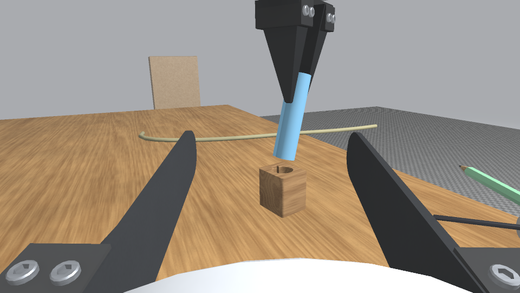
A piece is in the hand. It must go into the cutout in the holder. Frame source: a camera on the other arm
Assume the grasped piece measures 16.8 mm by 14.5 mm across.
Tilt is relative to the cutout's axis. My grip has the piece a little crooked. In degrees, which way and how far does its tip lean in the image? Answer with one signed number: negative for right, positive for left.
11°

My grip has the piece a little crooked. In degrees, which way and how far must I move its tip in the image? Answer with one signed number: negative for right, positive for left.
-11°

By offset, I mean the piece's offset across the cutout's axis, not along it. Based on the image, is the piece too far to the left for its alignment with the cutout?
No

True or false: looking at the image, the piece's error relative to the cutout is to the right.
True

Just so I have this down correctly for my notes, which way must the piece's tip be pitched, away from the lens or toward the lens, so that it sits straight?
Away
